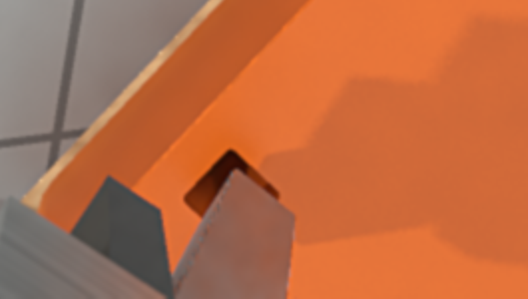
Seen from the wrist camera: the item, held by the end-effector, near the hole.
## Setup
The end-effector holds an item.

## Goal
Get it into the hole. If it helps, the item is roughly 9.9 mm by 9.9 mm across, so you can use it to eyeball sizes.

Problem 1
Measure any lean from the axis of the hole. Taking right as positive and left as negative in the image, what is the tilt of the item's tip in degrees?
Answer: 10°

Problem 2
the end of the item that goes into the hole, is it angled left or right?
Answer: right

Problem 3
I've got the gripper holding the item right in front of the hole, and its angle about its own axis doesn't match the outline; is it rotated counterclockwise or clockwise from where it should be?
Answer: It's rotated 10° counterclockwise from where it should be.

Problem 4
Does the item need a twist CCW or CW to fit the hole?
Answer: It needs a 10° twist CW.

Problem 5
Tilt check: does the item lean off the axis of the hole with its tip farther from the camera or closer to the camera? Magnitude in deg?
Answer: farther, 17°

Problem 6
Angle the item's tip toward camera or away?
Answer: toward

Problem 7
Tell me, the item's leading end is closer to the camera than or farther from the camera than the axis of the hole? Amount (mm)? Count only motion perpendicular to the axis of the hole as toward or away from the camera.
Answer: closer, 0.4 mm
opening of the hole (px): (231, 197)
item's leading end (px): (246, 221)
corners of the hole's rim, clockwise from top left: (230, 145), (283, 195), (233, 248), (180, 199)
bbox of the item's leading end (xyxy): [196, 167, 297, 278]
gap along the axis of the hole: 8.3 mm
